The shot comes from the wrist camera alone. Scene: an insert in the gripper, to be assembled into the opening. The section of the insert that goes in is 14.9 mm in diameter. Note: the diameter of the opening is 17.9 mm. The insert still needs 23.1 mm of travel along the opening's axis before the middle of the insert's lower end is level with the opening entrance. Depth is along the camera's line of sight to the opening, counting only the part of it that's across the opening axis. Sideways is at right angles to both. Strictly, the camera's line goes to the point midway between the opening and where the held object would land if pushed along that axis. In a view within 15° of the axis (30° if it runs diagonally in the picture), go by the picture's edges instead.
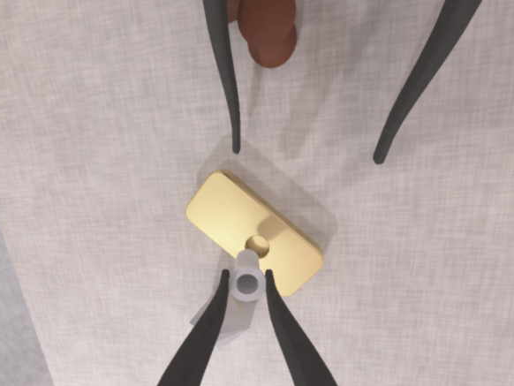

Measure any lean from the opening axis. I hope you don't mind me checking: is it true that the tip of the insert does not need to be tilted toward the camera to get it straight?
No
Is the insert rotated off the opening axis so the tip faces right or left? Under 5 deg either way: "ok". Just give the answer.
Left
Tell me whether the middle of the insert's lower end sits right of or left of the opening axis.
Left
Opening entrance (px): [257, 247]
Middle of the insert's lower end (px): [247, 260]
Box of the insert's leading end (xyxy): [235, 249, 258, 270]
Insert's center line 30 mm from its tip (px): [247, 283]
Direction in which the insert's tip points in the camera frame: [0.00, -0.22, 0.97]
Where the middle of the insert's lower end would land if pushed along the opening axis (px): [253, 246]
